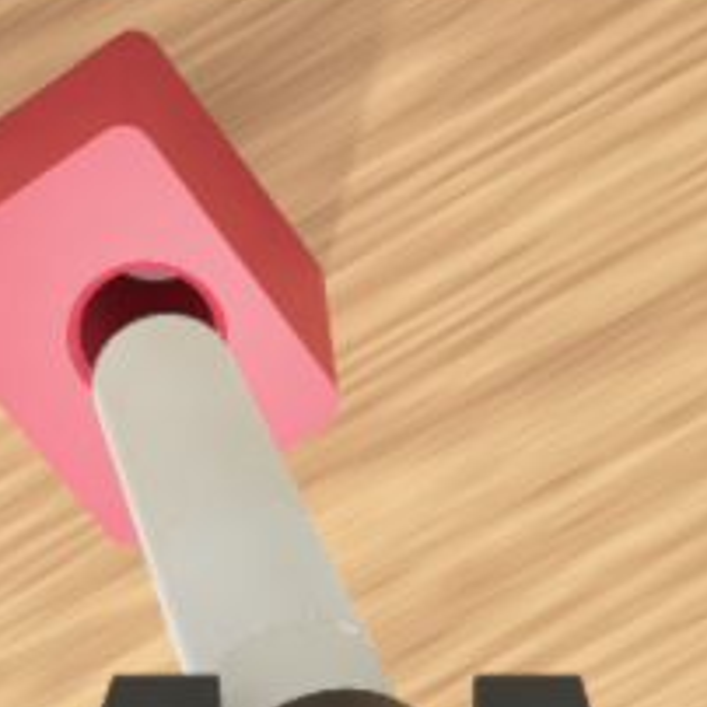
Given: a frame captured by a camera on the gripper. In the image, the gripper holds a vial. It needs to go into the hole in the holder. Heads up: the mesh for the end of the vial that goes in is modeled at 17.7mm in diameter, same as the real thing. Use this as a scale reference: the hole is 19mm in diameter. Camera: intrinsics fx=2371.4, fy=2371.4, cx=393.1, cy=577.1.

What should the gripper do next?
Swing the vial's back end 10° left, pivoting on its tip. Move the vial 2.3 mm left and 9.0 mm away from the camera. Then slide it straight in.
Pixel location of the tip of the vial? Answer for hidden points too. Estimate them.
x=163, y=380
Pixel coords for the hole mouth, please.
x=147, y=337
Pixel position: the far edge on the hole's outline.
x=144, y=401
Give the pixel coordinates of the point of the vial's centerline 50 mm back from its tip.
x=236, y=560
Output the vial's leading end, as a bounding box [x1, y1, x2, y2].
[98, 319, 227, 440]
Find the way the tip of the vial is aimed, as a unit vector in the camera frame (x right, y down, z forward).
[-0.24, -0.45, 0.86]
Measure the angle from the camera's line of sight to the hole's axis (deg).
22°
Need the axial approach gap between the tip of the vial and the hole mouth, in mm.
36.2 mm
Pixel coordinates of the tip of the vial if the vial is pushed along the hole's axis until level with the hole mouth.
x=167, y=276
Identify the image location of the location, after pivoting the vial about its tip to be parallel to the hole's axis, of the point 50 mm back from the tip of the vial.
x=155, y=568
